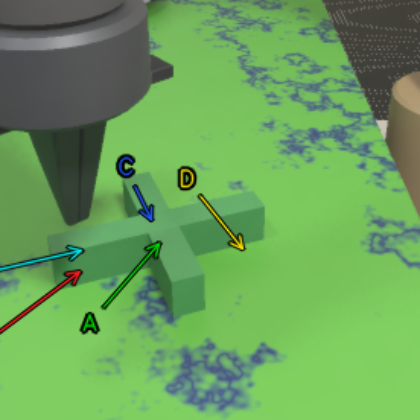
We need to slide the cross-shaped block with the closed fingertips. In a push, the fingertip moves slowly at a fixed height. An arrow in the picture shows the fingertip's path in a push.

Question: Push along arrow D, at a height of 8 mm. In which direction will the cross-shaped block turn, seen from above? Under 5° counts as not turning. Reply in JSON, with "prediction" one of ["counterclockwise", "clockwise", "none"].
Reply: {"prediction": "clockwise"}
